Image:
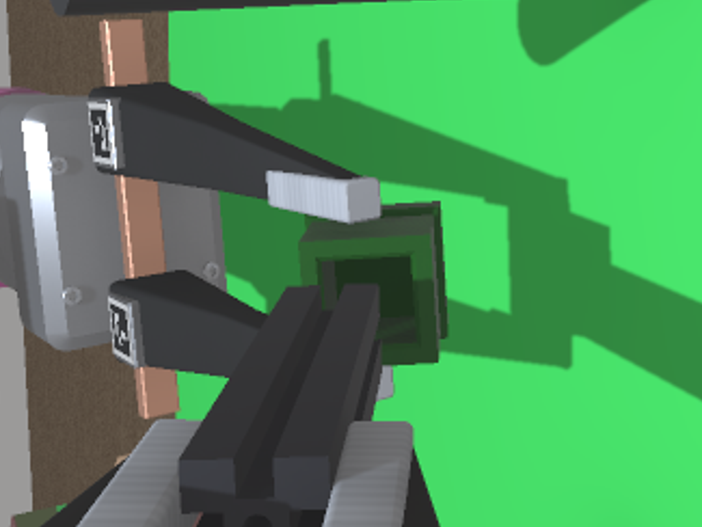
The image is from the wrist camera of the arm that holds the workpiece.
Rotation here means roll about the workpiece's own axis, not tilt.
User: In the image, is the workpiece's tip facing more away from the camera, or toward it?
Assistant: Away
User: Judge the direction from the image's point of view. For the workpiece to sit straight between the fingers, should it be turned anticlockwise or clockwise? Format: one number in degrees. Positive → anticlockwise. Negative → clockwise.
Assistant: -2
